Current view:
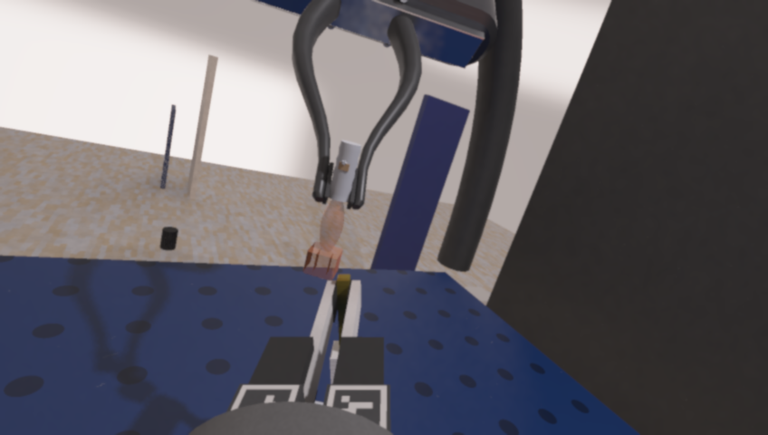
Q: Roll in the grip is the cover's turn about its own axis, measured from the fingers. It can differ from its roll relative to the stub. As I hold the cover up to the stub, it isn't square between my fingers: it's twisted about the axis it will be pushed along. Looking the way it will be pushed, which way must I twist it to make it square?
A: Counterclockwise
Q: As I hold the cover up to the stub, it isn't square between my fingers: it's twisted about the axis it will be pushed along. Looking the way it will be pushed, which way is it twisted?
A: Clockwise
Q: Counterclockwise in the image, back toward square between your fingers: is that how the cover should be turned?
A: Yes
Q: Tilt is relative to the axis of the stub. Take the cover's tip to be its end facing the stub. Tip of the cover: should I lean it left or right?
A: Right.
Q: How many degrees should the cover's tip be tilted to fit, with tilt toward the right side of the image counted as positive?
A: 15°
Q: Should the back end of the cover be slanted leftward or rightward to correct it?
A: It should be slanted leftward.
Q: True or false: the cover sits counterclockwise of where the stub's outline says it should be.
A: False.
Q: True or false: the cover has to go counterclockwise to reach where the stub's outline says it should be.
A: True.
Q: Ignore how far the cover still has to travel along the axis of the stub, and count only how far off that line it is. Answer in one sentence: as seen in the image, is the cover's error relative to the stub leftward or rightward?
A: Its error is leftward.
